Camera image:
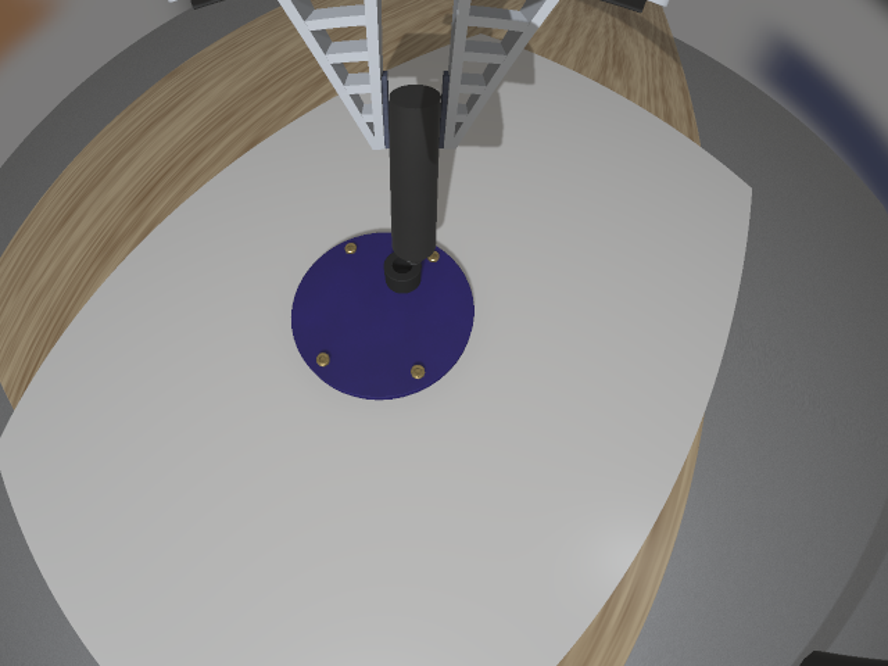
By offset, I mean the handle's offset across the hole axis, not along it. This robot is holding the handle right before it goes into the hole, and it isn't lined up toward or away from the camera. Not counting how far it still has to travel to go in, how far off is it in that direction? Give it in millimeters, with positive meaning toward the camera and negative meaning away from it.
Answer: -3.6 mm
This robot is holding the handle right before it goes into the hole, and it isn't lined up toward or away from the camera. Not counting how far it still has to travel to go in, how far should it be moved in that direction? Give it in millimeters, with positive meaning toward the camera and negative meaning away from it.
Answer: +3.6 mm
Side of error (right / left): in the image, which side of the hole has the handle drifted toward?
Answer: Right
